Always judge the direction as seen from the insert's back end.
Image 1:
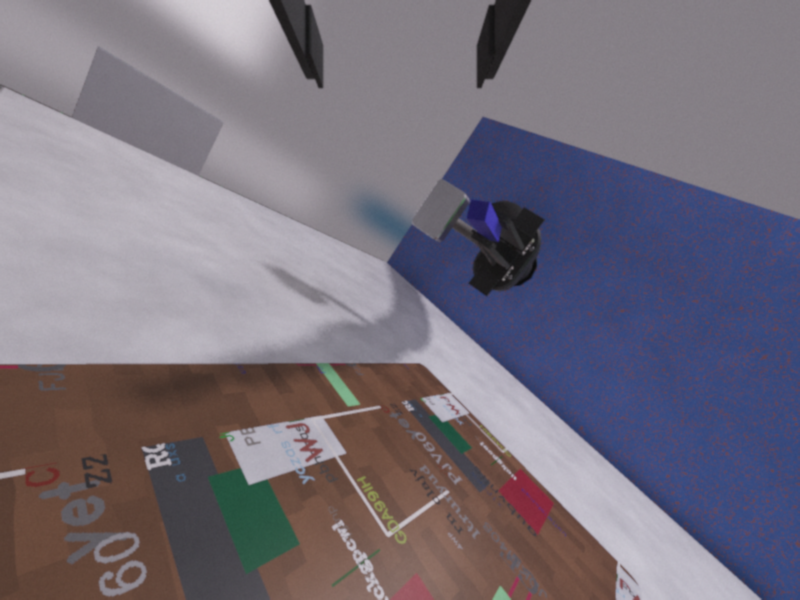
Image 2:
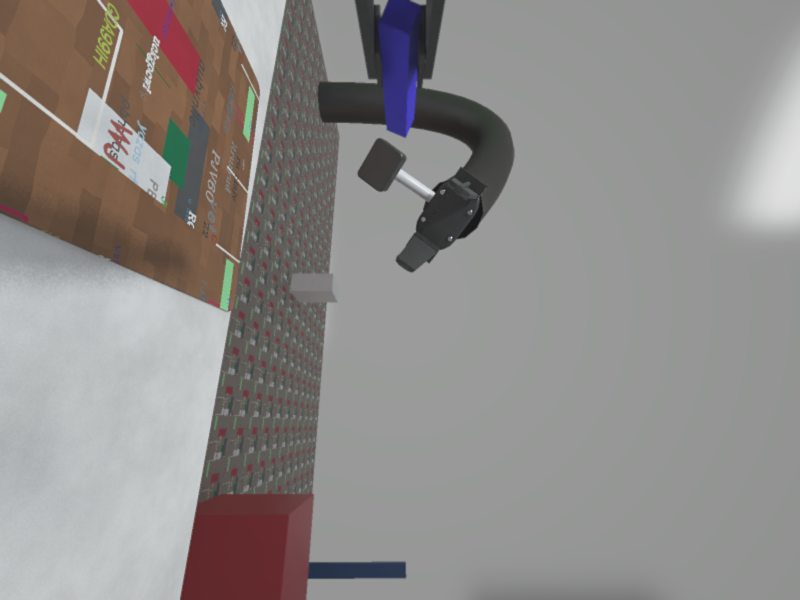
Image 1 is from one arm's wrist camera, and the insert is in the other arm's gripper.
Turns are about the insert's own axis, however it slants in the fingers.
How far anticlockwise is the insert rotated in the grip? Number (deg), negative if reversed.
-23
